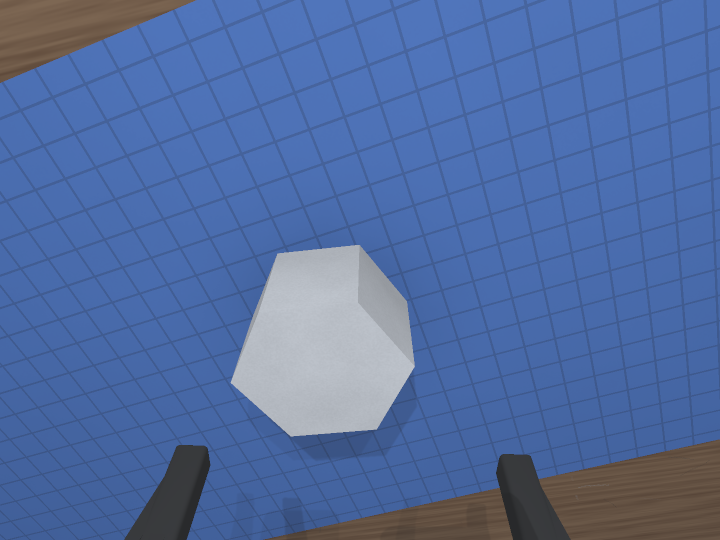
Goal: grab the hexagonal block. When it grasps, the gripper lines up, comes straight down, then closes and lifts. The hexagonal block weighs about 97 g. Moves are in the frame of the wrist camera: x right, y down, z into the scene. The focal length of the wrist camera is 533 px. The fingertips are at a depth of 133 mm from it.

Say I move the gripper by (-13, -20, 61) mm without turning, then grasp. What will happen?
It's held firmly, and lifts cleanly.
